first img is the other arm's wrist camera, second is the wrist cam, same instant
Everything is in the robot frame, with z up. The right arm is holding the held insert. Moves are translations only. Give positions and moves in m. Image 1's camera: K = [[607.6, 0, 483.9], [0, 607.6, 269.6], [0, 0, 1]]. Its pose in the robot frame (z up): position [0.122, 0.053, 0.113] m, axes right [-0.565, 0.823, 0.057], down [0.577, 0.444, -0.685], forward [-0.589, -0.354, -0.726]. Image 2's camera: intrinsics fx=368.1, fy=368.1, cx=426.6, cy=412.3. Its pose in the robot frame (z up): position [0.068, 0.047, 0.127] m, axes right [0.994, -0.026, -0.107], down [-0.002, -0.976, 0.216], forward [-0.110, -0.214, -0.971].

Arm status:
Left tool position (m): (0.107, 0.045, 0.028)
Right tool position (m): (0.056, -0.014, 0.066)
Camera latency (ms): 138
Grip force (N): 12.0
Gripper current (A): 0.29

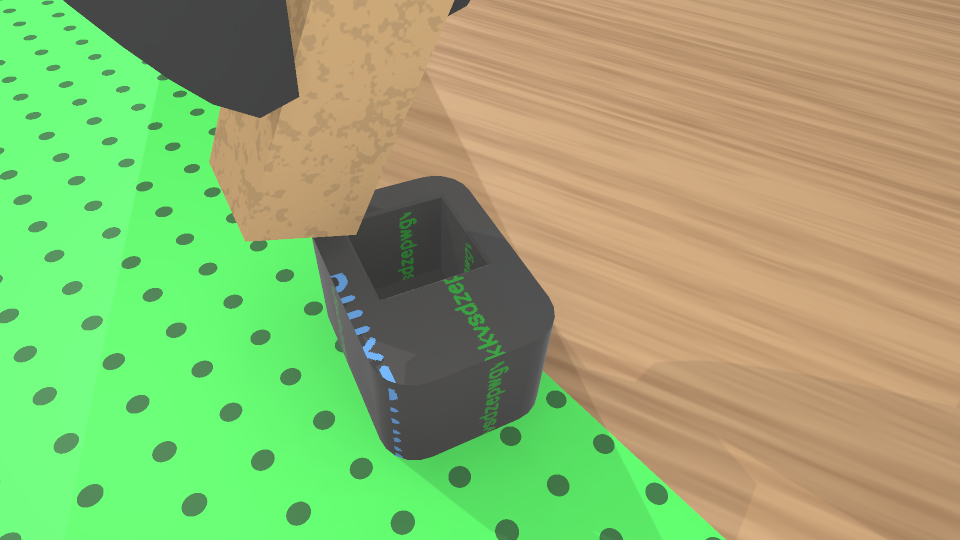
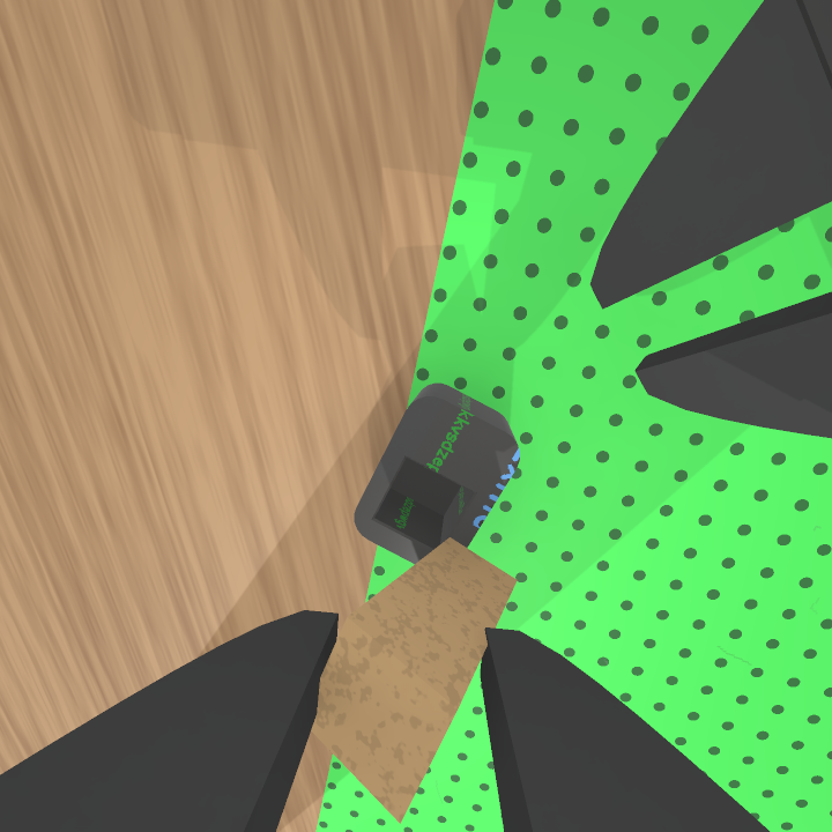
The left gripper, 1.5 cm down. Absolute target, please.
(0.107, 0.045, 0.013)

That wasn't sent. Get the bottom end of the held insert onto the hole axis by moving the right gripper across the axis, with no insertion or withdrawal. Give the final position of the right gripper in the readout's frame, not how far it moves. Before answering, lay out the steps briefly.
Now at (0.056, -0.014, 0.066)
Move by (-0.013, 0.021, 0.000)
x: 0.056 - 0.013 = 0.043
y: -0.014 + 0.021 = 0.007
z: 0.066 + 0.000 = 0.066
=> (0.043, 0.007, 0.066)
